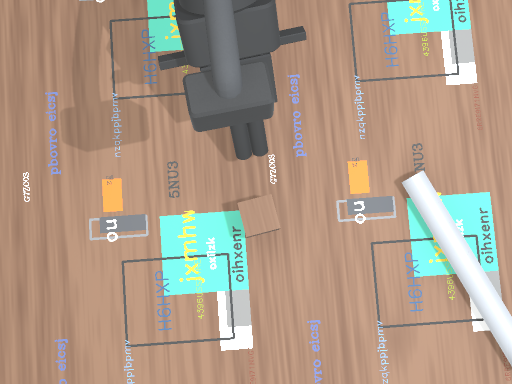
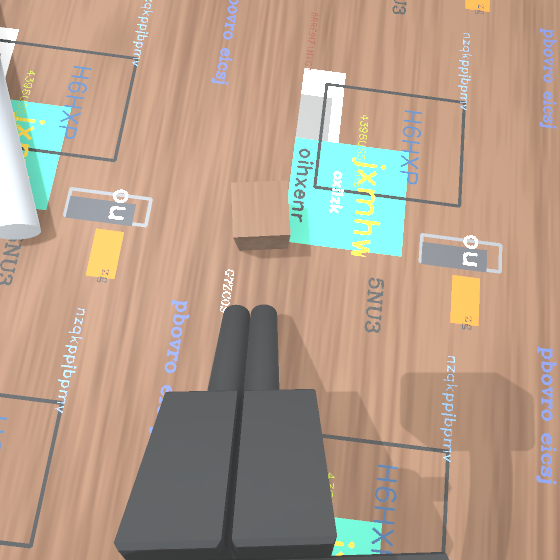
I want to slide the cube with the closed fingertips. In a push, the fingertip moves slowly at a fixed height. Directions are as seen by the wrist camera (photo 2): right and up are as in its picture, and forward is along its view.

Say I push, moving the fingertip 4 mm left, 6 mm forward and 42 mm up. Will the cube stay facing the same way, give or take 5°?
No.
